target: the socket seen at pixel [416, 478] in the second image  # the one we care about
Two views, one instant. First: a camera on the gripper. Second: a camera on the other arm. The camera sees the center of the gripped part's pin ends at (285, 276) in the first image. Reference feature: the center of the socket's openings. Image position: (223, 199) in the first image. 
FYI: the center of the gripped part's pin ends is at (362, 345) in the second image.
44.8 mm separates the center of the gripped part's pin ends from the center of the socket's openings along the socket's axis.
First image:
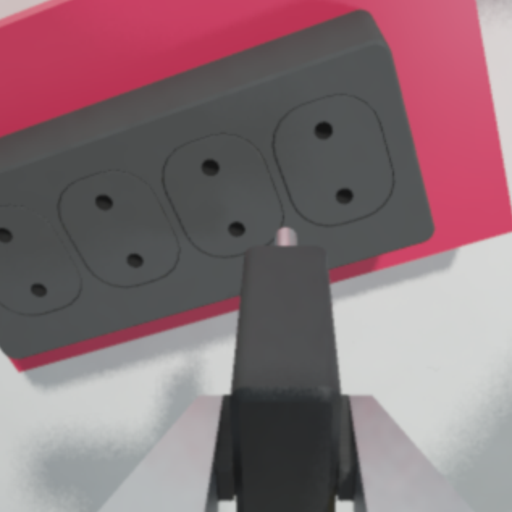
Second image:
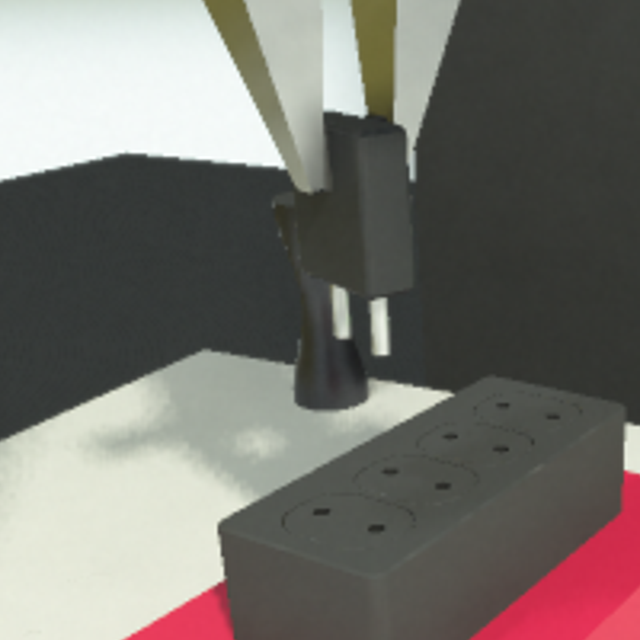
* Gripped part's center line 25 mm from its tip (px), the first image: (285, 350)
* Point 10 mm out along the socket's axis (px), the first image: (220, 216)
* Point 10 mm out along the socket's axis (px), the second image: (414, 447)
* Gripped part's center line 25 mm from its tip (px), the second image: (354, 250)
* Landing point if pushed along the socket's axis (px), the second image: (374, 498)
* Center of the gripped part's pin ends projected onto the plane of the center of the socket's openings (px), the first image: (285, 188)
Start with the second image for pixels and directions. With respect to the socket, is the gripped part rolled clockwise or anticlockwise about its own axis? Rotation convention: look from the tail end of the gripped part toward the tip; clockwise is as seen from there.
Clockwise
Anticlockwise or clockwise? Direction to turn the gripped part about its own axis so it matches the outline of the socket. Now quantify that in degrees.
19 deg anticlockwise
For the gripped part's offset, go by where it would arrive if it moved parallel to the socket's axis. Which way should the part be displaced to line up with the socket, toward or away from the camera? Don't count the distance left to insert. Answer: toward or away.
away
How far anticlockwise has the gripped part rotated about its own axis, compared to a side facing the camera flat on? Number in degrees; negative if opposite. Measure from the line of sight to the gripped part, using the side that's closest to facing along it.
31
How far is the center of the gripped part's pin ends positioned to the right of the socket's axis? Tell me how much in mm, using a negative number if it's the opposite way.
-12.4
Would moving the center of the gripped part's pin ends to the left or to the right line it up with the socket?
Right
